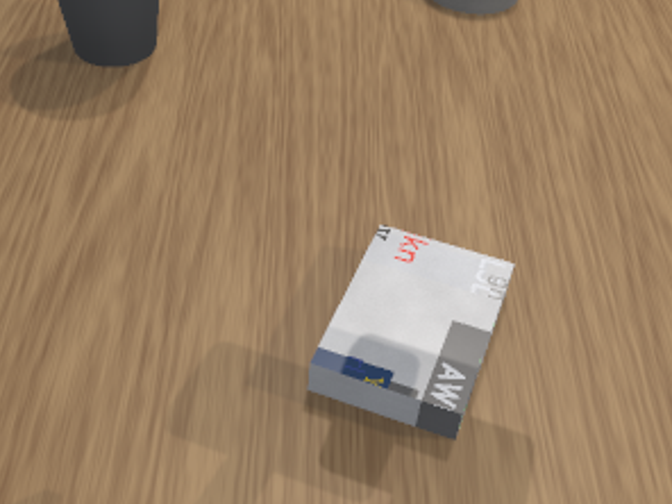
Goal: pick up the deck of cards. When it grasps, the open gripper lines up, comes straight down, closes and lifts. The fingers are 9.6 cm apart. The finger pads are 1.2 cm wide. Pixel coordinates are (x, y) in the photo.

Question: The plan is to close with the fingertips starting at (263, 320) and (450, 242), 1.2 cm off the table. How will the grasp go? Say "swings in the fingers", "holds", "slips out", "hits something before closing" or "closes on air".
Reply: slips out
